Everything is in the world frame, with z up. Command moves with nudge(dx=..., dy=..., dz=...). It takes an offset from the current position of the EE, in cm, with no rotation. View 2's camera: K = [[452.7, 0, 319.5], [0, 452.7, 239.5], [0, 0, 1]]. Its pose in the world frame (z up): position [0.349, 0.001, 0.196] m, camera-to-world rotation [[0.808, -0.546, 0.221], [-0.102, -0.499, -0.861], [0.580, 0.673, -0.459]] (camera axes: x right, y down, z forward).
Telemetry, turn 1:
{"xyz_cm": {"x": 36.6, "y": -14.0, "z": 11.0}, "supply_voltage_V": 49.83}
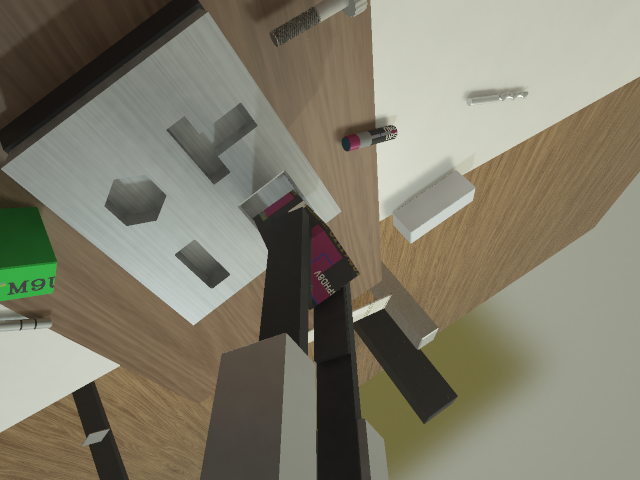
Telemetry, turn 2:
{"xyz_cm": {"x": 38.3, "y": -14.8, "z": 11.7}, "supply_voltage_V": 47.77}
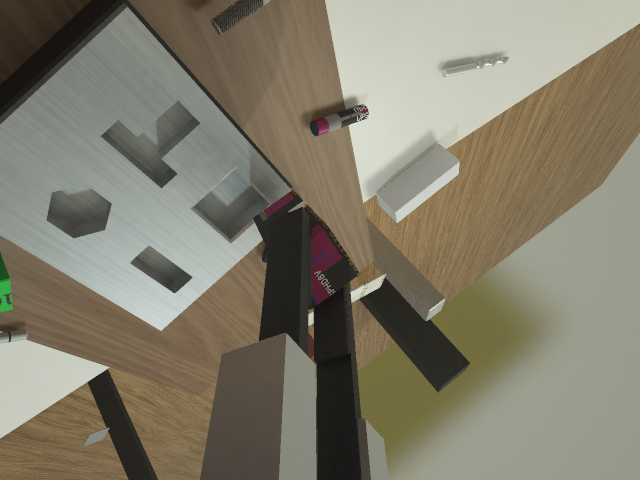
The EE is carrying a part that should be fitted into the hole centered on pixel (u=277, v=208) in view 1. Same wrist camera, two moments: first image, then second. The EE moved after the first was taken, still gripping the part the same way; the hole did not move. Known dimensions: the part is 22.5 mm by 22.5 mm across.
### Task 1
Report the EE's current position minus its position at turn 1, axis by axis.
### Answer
{"x": 1.7, "y": -0.8, "z": 0.7}
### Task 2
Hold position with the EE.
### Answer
nudge(dx=0.0, dy=0.0, dz=0.0)
